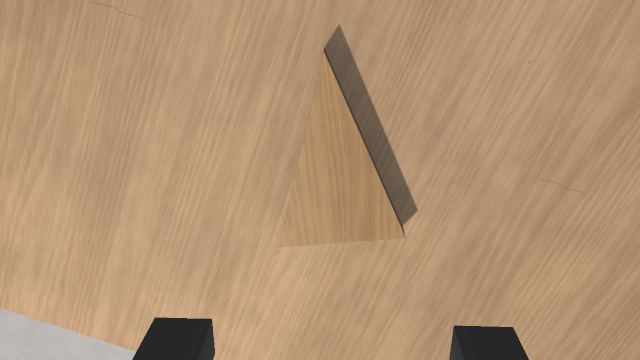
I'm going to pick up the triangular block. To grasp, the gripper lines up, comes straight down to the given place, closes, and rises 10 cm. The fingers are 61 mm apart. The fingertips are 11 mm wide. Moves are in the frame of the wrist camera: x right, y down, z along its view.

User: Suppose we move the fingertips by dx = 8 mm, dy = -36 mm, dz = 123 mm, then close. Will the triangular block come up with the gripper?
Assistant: Yes

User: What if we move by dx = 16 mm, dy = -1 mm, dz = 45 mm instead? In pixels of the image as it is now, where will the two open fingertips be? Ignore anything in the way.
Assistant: (288, 291) and (463, 295)
